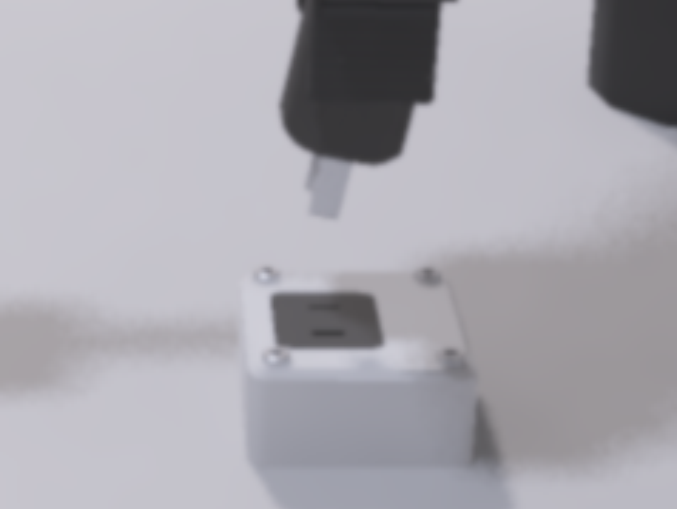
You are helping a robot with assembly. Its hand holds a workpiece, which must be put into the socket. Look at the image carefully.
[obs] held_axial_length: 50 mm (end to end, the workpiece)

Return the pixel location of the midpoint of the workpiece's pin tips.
[320, 204]
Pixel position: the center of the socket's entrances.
[326, 319]
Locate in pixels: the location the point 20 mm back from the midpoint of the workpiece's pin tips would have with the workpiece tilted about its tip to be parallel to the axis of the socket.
[324, 112]
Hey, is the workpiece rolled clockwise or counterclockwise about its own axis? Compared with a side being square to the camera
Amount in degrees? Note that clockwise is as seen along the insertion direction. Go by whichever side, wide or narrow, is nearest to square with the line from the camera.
counterclockwise, 9°
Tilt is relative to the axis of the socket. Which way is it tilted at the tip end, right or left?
left
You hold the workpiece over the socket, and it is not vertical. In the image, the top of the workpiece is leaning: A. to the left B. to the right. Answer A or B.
B
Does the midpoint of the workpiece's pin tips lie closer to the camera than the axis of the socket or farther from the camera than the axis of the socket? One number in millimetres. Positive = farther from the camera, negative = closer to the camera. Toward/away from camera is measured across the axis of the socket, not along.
+1
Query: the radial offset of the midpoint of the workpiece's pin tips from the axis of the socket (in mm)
2 mm
